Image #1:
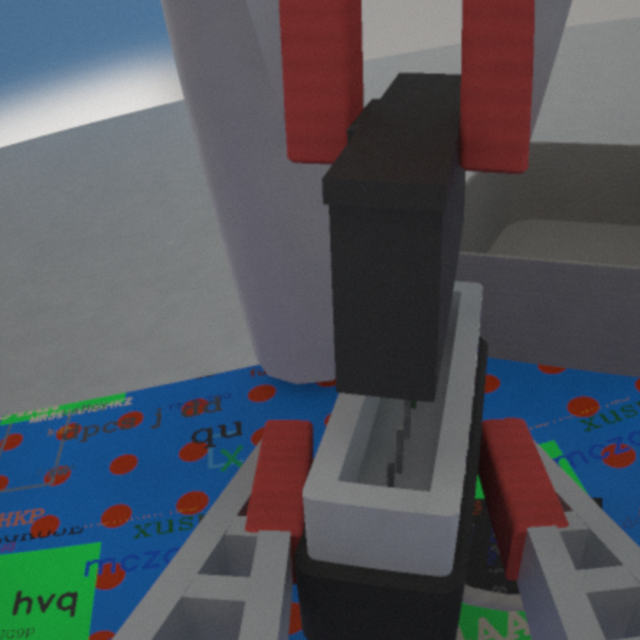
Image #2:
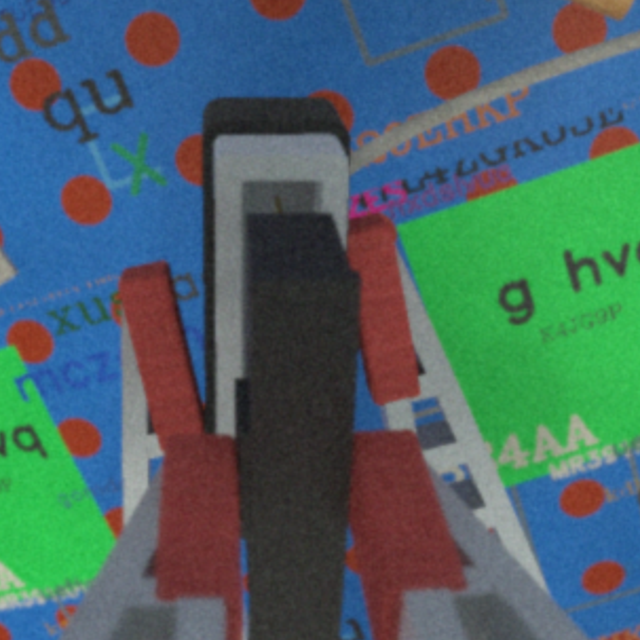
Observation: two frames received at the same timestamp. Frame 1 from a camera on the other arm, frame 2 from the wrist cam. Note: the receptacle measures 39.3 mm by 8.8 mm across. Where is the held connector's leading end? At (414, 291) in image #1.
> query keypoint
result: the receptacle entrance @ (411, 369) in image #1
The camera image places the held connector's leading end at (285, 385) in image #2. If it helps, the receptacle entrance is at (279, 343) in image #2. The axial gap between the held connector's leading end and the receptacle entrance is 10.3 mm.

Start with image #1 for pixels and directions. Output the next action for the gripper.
It's lined up and straight, so push it straight in.
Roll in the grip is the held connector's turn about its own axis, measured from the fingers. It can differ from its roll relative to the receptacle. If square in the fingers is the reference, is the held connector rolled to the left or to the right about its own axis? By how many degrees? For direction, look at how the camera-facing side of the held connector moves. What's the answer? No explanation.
0 deg
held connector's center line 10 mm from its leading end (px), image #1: (415, 206)
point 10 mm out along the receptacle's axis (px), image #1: (413, 294)
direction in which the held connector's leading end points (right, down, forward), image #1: [0.03, 0.91, 0.42]
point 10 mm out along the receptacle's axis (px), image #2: (285, 384)
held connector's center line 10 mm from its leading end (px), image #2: (292, 433)
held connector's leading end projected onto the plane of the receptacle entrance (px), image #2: (279, 343)
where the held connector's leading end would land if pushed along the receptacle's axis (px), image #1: (411, 369)
